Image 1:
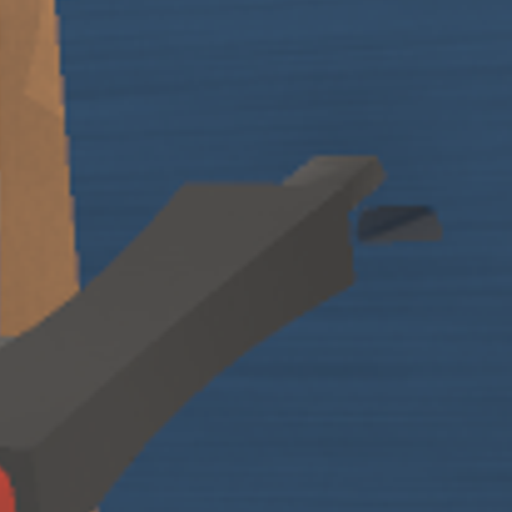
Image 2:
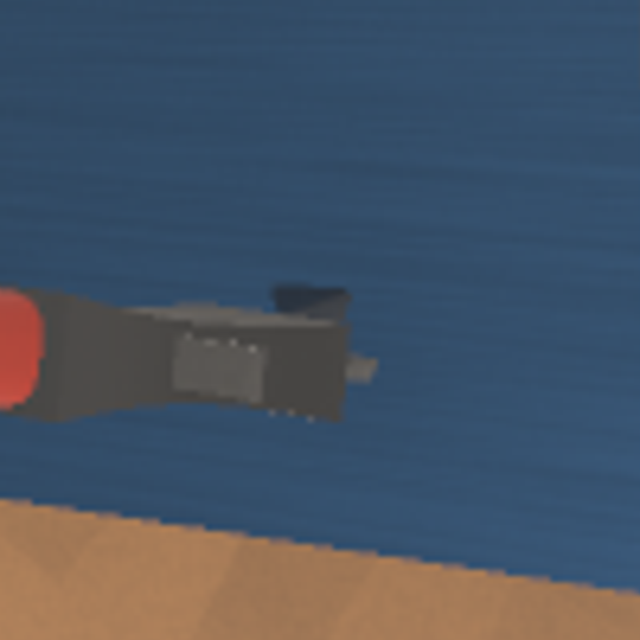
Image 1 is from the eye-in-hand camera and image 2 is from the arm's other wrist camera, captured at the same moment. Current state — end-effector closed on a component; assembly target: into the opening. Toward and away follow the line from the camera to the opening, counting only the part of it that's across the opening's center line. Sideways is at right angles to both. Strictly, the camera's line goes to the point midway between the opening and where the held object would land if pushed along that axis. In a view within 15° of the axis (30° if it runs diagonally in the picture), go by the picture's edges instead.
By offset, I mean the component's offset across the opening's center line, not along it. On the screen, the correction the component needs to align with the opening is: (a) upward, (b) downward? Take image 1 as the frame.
(b) downward

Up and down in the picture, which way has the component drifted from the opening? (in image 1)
Up

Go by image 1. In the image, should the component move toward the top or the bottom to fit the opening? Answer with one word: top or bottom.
bottom

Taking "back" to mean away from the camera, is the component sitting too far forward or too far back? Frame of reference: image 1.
too far back

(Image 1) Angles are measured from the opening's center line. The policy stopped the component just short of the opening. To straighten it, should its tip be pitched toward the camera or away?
Its tip should be pitched away from the camera.

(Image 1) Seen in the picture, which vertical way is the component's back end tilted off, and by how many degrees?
Down, 9°
